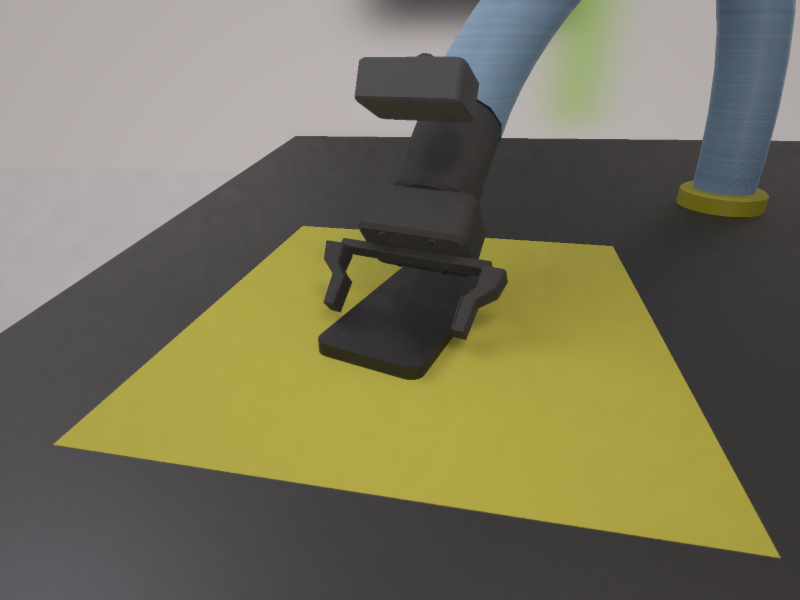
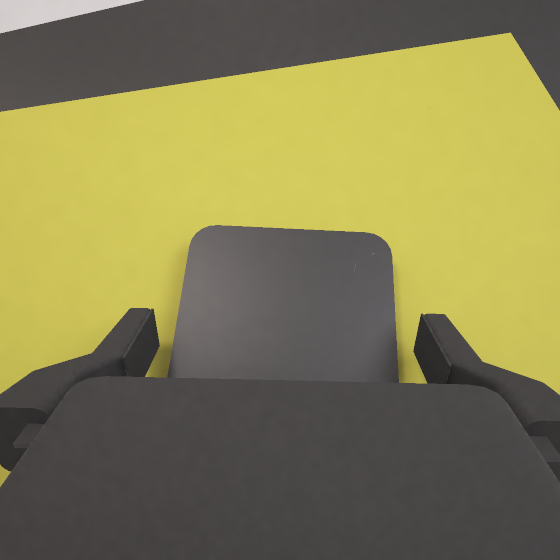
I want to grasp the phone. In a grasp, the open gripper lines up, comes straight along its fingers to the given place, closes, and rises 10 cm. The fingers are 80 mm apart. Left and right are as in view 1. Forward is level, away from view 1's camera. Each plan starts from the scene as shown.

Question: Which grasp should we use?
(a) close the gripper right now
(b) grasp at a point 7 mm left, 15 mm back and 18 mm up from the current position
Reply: (a)

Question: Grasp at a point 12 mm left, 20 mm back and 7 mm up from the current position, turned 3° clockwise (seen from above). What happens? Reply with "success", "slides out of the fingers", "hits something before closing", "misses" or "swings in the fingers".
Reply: misses

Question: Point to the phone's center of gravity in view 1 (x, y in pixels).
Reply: [415, 308]

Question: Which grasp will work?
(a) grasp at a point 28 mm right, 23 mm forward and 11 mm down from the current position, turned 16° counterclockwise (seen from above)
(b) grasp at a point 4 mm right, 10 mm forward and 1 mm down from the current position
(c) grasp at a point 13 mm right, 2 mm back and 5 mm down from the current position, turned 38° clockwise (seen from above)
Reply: (b)

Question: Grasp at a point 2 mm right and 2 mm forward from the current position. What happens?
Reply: It's held firmly, and lifts cleanly.
